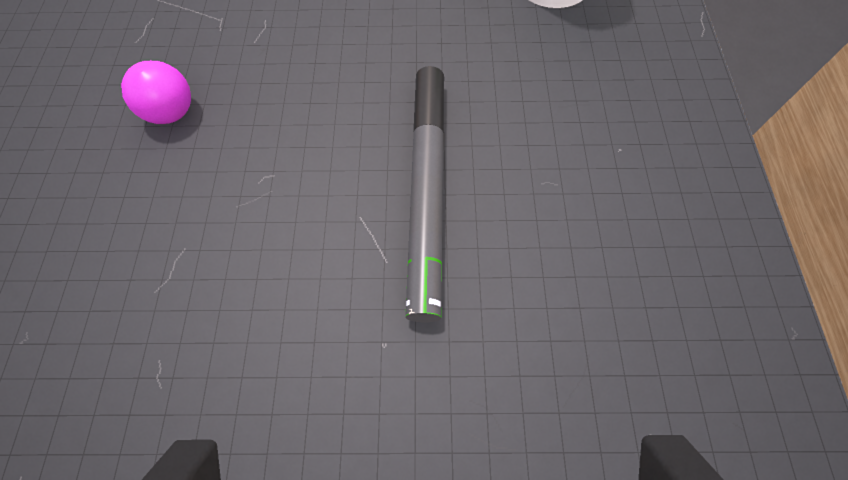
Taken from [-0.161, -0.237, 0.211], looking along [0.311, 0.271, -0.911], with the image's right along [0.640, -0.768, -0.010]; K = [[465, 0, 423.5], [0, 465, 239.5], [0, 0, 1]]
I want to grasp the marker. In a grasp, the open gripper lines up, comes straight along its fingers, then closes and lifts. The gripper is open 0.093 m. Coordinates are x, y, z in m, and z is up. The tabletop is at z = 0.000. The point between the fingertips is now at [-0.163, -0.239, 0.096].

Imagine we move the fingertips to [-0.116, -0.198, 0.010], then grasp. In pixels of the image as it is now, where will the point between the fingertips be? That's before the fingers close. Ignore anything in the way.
[426, 302]

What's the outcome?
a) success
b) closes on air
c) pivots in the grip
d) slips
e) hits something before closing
a
